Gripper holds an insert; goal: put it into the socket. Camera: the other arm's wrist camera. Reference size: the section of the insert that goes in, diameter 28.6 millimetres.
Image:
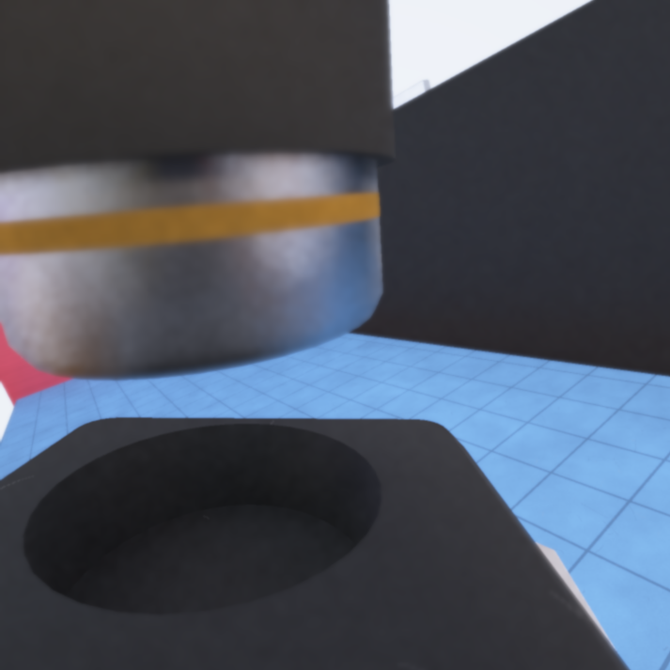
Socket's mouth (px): [220, 484]
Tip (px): [216, 316]
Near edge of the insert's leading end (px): [221, 369]
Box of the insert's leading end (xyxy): [28, 284, 374, 379]
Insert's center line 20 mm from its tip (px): [170, 48]
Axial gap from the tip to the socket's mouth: 15.6 mm
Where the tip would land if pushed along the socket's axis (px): [221, 483]
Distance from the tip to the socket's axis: 0.1 mm
